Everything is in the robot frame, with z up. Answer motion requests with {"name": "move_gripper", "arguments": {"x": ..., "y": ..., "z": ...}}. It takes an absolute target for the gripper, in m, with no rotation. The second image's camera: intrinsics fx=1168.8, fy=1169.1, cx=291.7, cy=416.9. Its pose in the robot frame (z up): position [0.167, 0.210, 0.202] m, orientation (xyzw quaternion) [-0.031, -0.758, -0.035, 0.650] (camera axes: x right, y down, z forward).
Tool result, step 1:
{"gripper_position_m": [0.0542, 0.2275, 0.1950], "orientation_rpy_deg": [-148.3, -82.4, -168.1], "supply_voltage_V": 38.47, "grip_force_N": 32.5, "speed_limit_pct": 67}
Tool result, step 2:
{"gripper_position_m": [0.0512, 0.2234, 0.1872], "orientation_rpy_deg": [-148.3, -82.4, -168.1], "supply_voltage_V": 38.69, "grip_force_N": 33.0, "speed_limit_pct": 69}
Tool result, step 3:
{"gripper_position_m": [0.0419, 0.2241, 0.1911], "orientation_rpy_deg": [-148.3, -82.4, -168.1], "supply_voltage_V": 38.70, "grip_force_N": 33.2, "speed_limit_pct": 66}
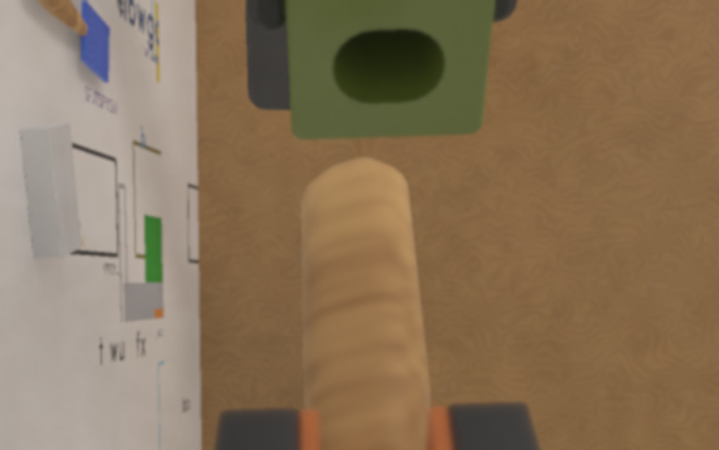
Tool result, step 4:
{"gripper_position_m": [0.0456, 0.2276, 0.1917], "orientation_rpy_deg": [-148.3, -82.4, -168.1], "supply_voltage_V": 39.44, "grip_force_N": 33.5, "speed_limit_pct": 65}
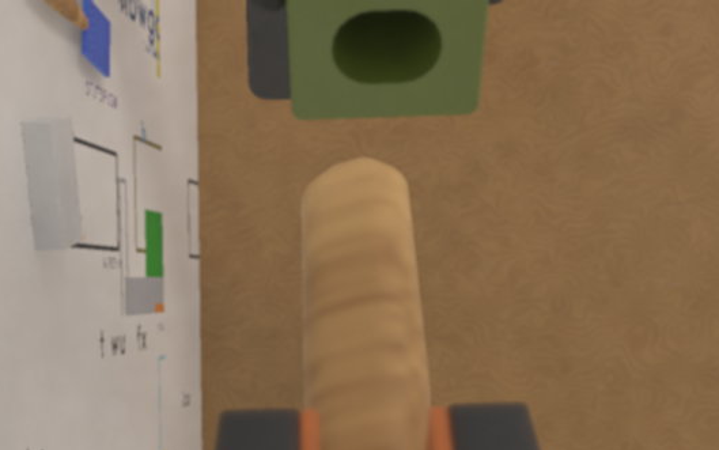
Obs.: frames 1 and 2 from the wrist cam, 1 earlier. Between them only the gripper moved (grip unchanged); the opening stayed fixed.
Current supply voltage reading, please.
39.44 V

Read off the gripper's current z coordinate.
0.1917
